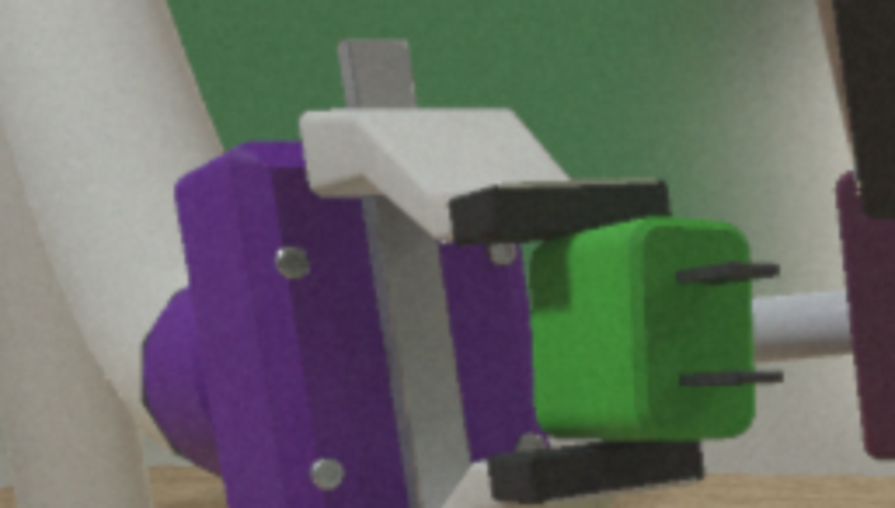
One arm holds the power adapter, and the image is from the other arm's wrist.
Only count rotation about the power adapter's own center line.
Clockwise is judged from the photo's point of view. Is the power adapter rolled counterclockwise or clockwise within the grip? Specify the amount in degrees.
6° clockwise

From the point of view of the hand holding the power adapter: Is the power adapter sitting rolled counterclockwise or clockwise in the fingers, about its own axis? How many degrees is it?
6° counterclockwise

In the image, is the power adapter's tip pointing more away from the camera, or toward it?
Toward
